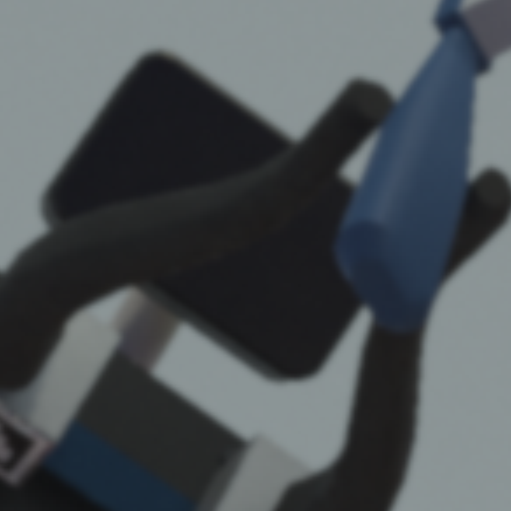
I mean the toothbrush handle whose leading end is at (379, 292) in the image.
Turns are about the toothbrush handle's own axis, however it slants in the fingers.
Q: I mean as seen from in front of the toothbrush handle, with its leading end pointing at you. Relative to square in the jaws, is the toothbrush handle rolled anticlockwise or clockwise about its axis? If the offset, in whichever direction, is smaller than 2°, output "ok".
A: clockwise
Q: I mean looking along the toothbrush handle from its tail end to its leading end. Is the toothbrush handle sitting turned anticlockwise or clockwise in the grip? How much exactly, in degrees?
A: anticlockwise, 24°
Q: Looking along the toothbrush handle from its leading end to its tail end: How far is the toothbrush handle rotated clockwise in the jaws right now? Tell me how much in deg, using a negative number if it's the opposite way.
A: +24
